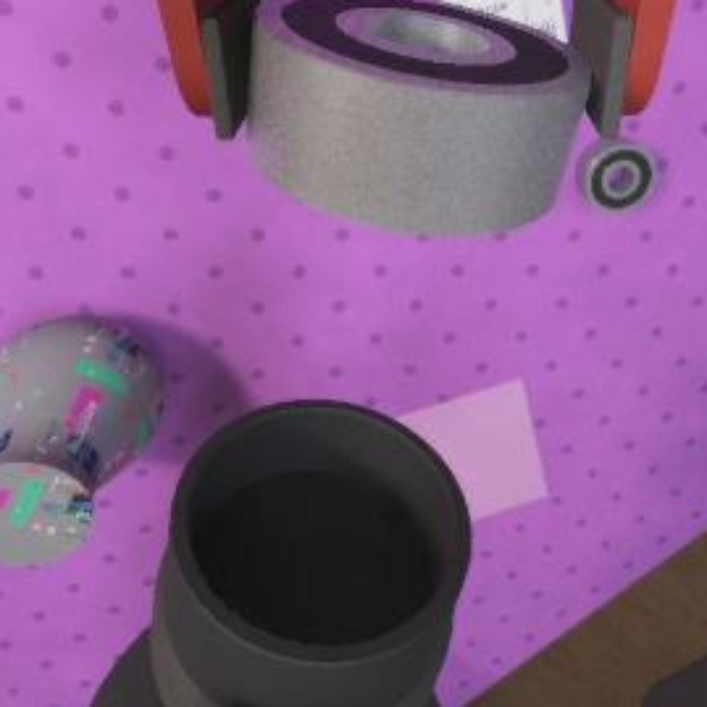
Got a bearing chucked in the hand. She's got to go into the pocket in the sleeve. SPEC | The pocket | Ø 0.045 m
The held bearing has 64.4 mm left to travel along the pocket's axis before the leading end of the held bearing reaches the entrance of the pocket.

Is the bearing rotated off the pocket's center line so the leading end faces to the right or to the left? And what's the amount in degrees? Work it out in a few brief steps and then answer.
Leading end at (404, 153)
10 mm back along its center line: (416, 86)
If it were straight, that would be at (419, 86)
The difference has a component of 2.6 px to the left
At about 7.44 px/mm, that's 2.6 / 7.44 = 0.3 mm
Its tail end leans asin(0.3 / 10) = 2° that way, so its leading end points to the right
=> Right, 2 degrees
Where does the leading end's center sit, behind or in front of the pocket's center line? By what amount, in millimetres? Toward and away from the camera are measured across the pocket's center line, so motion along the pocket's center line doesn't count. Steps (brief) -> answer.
Leading end at (404, 153), pocket at (327, 506)
Gap along the axis ≈ 64.4 mm
Pushed straight in, it lands at (332, 473)
Its miss has a component of 33.5 px away from the viewer
Scale that way ≈ 4.76 px/mm
Offset = 33.5 / 4.76 = 7.0 mm
=> Behind, 7.0 mm
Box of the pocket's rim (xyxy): [190, 409, 454, 641]
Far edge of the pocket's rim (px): (348, 412)
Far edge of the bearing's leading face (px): (416, 101)
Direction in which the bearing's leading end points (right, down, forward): [-0.17, 0.88, 0.44]
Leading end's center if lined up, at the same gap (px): (402, 174)
